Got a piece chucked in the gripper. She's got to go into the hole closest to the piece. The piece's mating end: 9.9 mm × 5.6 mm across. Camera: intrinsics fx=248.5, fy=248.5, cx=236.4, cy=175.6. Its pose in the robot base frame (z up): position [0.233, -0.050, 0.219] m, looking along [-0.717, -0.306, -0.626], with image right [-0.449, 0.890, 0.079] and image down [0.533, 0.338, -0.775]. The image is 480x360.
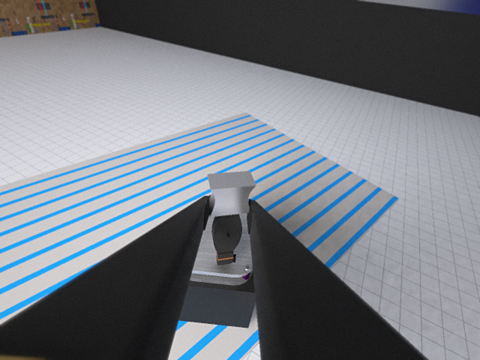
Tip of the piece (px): [224, 261]
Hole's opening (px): [228, 257]
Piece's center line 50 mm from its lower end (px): [228, 207]
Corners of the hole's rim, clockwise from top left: [220, 252], [236, 254], [235, 262], [219, 260]
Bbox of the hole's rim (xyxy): [219, 252, 236, 262]
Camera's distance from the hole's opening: 17.5 cm
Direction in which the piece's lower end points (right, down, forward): [-0.08, 0.78, 0.62]
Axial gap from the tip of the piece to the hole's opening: 2 mm
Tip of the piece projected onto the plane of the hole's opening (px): [223, 262]

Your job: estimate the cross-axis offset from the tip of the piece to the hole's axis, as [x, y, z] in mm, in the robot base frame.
[-4.8, 0.5, 0.0]

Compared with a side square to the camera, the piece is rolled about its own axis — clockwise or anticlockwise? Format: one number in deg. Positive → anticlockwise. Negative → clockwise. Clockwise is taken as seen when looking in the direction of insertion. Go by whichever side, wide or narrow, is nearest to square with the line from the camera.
15

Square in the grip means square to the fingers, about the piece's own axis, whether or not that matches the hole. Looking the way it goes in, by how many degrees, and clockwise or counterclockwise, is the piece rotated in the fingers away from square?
It's rotated 15° counterclockwise away from square.

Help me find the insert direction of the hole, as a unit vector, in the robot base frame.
[0.00, 0.00, -1.00]

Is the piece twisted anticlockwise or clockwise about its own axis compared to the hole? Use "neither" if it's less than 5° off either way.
Anticlockwise

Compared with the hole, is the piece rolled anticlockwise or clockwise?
Anticlockwise

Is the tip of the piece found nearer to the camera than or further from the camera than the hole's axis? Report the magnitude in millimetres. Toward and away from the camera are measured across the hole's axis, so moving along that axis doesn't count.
Nearer, 4 mm

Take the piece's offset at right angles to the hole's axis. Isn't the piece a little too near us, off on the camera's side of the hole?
Yes
